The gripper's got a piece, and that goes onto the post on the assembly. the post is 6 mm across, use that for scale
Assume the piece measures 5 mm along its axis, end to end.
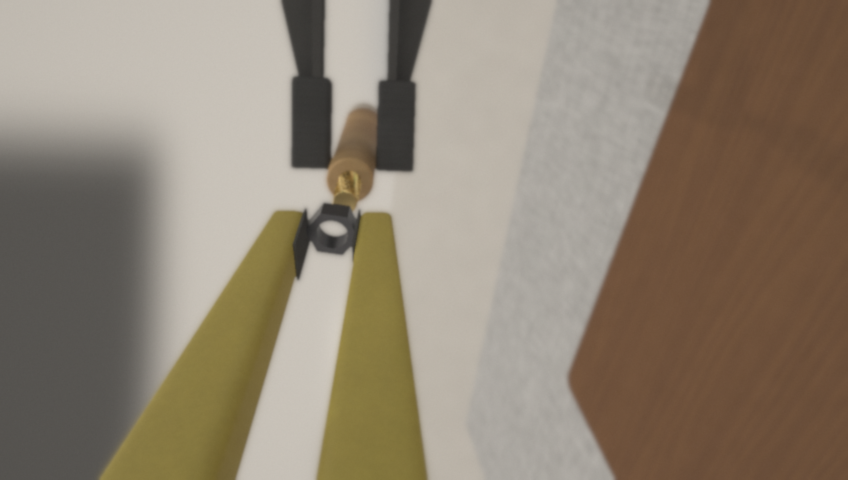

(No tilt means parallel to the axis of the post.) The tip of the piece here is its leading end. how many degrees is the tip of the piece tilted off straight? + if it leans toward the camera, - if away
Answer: +9.2°
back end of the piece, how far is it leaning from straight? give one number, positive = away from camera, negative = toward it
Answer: +9.2°
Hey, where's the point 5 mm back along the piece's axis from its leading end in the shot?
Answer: (331, 234)
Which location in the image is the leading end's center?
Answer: (334, 222)
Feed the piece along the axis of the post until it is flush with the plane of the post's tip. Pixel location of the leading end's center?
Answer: (339, 204)
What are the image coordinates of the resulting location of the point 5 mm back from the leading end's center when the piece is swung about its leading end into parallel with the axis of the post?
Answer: (332, 231)
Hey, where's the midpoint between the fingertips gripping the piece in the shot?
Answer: (333, 225)
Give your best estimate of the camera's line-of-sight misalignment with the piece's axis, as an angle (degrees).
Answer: 31.9°
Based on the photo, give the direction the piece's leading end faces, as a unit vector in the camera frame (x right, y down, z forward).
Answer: [0.00, -0.54, 0.84]
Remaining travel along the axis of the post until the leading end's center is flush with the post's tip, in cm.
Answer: 1.1 cm
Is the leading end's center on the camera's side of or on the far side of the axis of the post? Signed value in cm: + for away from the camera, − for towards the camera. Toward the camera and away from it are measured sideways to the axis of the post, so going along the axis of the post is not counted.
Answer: 0.1
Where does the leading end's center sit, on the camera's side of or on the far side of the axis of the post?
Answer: Far side
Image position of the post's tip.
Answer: (344, 203)
